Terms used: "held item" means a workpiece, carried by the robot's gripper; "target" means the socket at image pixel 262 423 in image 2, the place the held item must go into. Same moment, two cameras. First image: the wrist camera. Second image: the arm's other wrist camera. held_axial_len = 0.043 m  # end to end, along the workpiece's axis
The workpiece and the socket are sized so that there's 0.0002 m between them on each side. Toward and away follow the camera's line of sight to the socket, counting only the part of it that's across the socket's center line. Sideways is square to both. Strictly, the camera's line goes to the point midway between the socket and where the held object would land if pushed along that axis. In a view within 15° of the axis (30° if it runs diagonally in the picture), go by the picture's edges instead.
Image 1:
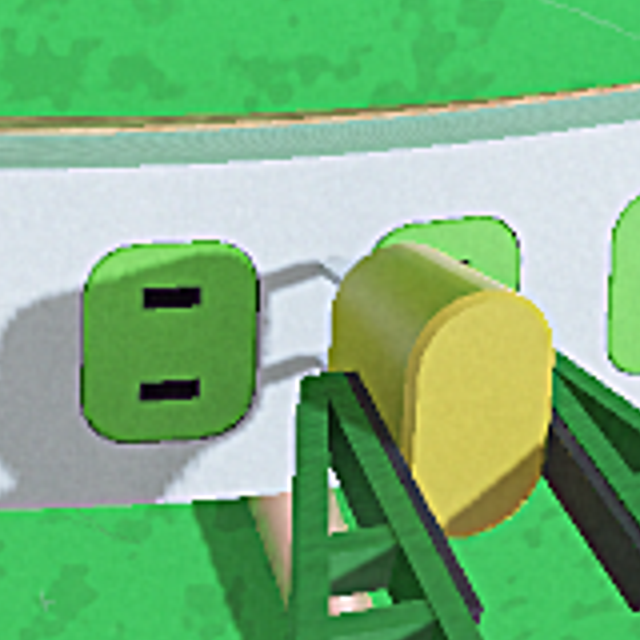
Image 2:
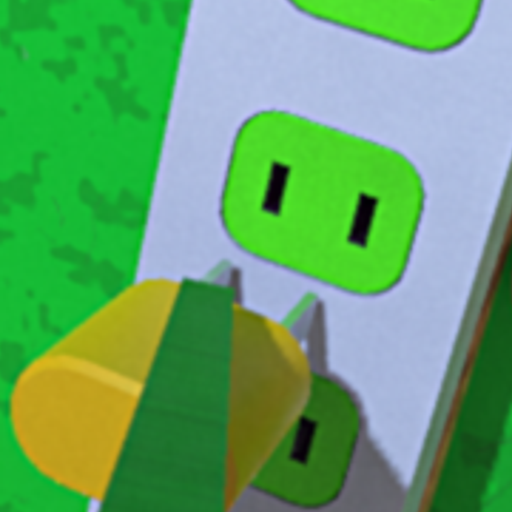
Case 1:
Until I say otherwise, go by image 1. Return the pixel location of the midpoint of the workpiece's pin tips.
[340, 311]
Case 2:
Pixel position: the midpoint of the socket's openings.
[170, 344]
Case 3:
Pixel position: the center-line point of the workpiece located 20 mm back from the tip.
[396, 355]
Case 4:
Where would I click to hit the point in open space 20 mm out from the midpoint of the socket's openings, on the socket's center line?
[203, 396]
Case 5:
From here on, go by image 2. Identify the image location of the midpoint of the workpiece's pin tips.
[266, 295]
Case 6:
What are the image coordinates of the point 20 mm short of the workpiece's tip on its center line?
[207, 356]
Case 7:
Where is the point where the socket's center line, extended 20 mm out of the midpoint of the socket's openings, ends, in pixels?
[206, 498]
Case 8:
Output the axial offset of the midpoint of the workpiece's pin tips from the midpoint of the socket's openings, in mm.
2.3
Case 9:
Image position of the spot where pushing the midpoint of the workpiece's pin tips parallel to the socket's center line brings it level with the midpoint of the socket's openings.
[272, 289]
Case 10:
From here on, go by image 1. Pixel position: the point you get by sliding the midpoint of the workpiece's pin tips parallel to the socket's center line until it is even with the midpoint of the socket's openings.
[334, 306]
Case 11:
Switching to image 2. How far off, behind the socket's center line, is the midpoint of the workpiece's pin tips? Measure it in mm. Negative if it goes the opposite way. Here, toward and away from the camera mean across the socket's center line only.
-18.1
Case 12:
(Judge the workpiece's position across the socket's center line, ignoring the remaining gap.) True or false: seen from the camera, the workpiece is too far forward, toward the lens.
True
